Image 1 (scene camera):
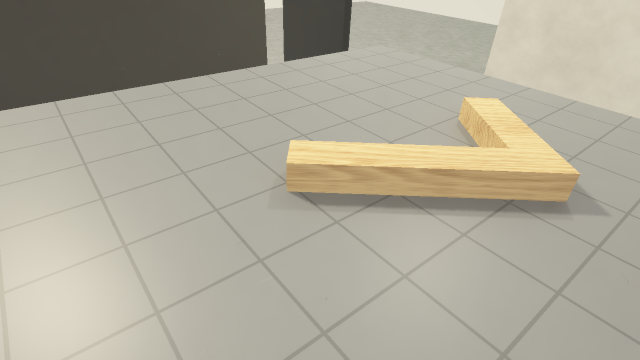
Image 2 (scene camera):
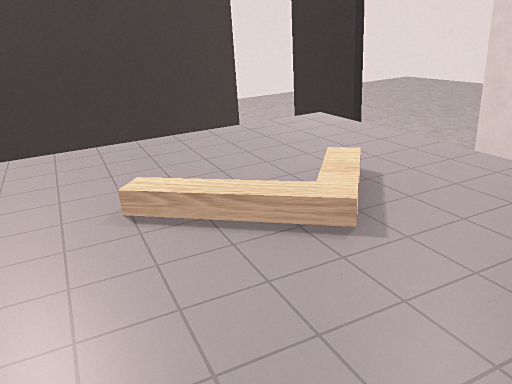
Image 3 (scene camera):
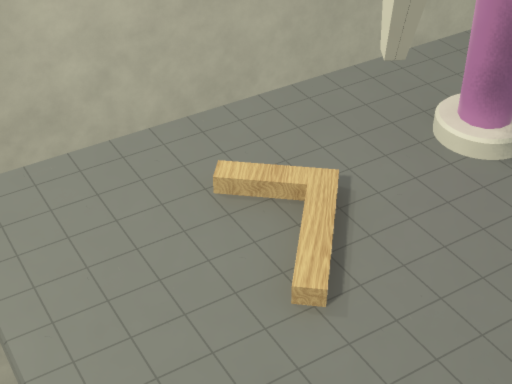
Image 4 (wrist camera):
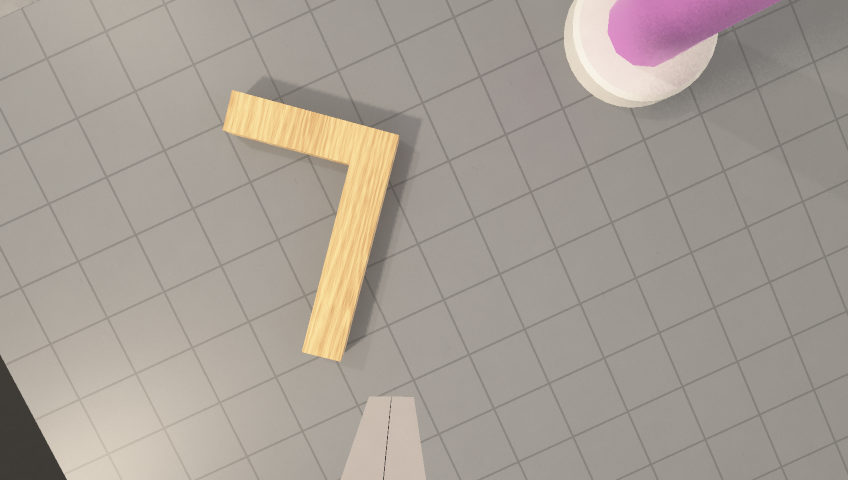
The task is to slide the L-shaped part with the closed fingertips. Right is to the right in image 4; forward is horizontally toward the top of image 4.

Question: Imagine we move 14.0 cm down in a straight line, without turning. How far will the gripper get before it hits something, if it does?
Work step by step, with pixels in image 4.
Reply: Path of the gripper's tip: (391, 411) to (401, 311)
Height above the table: 17.4 cm to 3.5 cm
Nothing is in the way.
Answer: All the way
